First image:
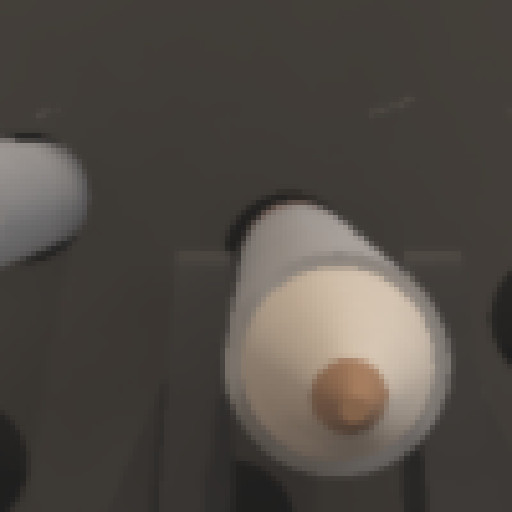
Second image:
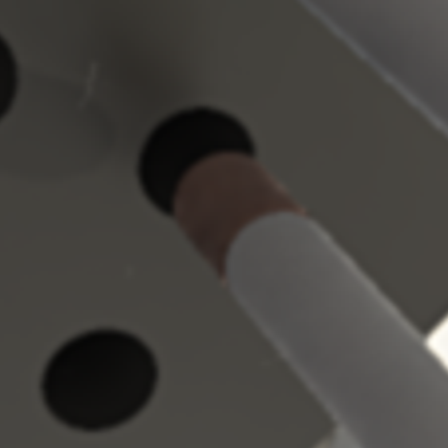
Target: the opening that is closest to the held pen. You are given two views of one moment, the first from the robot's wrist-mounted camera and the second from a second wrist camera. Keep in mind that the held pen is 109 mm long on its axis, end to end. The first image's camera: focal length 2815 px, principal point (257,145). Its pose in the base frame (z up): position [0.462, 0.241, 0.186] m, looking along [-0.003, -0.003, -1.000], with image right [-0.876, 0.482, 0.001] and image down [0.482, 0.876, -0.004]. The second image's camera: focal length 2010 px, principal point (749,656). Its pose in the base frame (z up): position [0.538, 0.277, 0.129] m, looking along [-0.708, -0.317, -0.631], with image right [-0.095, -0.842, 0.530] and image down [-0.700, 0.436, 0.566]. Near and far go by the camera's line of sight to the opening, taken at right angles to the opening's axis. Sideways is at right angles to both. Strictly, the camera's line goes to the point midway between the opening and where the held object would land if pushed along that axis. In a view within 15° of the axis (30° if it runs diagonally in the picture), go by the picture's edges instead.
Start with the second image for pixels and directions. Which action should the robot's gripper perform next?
It's lined up and straight, so slide it straight in.
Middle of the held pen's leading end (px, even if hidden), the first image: (297,258)
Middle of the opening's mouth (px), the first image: (289,258)
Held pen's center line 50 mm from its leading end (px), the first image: (312,297)
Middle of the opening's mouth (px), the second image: (197,164)
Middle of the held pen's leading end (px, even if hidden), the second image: (220,196)
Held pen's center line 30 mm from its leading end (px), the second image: (395,397)
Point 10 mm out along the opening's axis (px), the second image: (249,223)
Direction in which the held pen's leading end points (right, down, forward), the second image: [-0.53, -0.57, 0.63]
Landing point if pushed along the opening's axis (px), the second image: (198,171)
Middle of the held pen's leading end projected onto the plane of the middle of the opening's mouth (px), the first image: (296,256)
